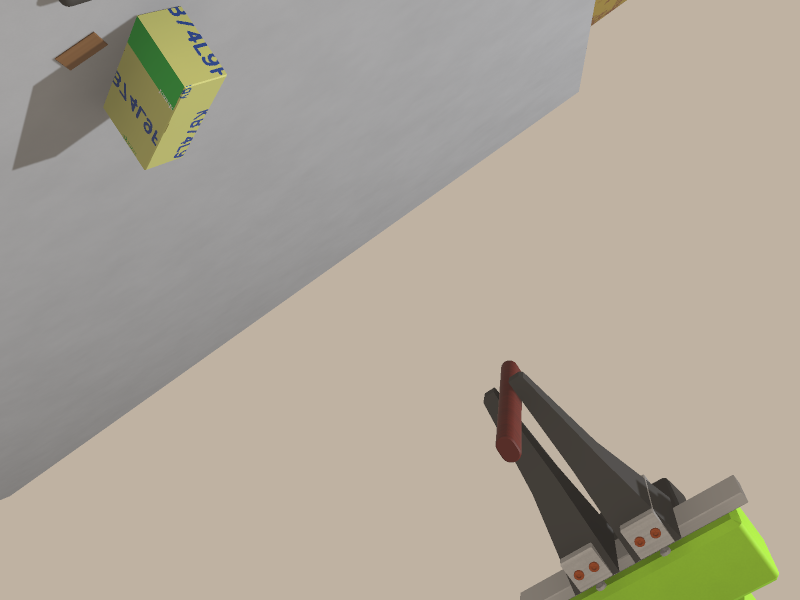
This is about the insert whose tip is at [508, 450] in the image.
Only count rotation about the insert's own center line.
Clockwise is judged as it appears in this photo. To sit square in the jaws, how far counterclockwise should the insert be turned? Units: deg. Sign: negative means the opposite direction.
+4
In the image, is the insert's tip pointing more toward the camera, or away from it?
toward
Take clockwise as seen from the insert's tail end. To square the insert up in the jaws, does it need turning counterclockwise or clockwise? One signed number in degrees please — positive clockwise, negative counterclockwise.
+4
